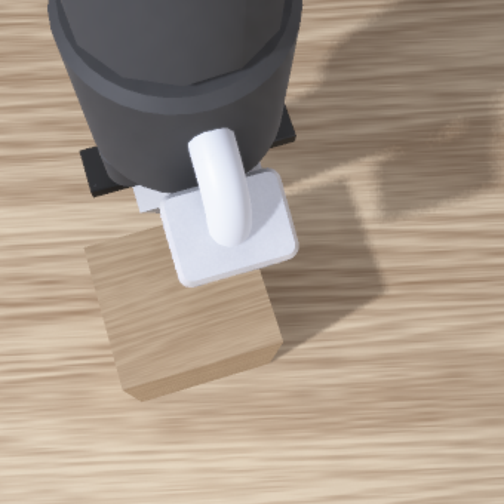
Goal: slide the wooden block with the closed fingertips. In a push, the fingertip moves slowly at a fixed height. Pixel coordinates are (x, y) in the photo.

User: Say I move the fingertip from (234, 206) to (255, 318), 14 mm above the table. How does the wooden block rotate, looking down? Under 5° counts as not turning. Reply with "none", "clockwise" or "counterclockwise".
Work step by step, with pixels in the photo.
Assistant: In the photo, it goes mostly down.
The center of mass is at (185, 311). Projected to the push's height, it's at (187, 319).
The push's line passes right of the center of mass.
Pushing down, right of the center of mass, turns it clockwise.
Answer: clockwise
